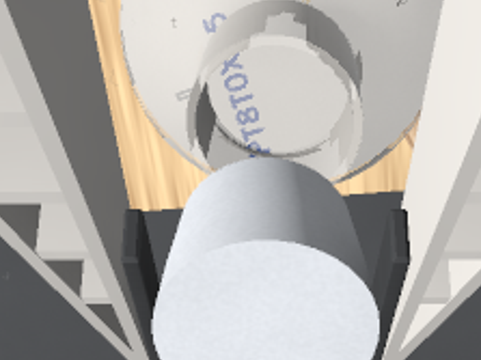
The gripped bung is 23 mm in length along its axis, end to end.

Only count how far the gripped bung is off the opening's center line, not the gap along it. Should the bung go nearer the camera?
Yes
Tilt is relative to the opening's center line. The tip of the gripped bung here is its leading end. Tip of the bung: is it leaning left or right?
Left.
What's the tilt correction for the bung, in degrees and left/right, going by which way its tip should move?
3° right
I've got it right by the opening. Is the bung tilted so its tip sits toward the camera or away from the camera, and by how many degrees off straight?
Tip toward the camera, 7°
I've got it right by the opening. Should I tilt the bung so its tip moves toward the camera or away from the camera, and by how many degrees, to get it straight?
Tip away from the camera, 7°
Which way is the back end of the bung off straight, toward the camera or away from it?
Away from the camera, by 7°.
